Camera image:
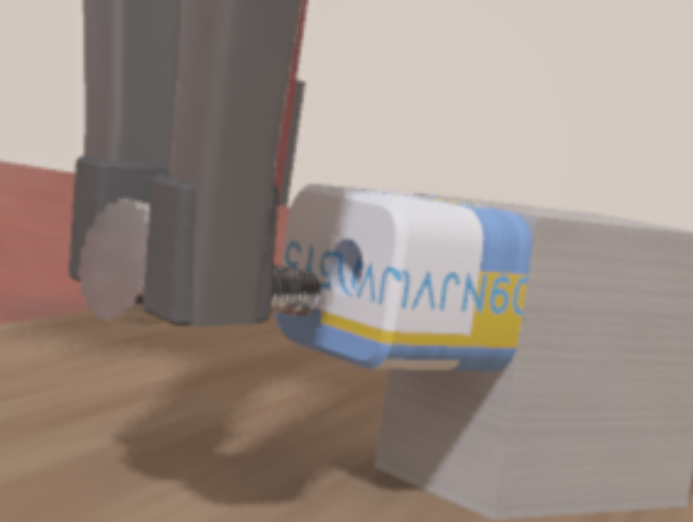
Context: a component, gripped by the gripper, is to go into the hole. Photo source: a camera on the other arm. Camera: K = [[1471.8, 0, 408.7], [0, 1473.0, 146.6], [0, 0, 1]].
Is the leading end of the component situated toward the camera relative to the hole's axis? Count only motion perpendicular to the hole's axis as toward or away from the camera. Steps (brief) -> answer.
Tip at x=306, y=294, hole at x=345, y=267
Gap along the axis ≈ 1.9 mm
Pushed straight in, it lands at x=318, y=294
Its miss has a component of 25.1 px away from the camera
Scale that way ≈ 4.54 px/mm
Offset = 25.1 / 4.54 = 5.5 mm
Final answer: no
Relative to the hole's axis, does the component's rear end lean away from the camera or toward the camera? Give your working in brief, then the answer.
Tip at x=306, y=294
30 mm back along its center line: x=118, y=259
If it were straight, that would be at x=99, y=282
The difference has a component of 14.3 px toward the camera
At about 4.04 px/mm, that's 14.3 / 4.04 = 3.5 mm
Its rear end leans asin(3.5 / 30) = 7° that way, so its tip points away from the camera
Final answer: toward
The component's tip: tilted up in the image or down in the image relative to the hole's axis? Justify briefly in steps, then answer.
Tip at x=306, y=294
30 mm back along its center line: x=118, y=259
If it were straight, that would be at x=99, y=282
The difference has a component of 24.0 px up in the image
At about 8.57 px/mm, that's 24.0 / 8.57 = 2.8 mm
Its rear end leans asin(2.8 / 30) = 5° that way, so its tip points down in the image
Final answer: down
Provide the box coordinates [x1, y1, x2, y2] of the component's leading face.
[291, 272, 321, 316]
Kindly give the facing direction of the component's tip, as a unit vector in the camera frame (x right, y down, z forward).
[0.68, 0.20, 0.70]
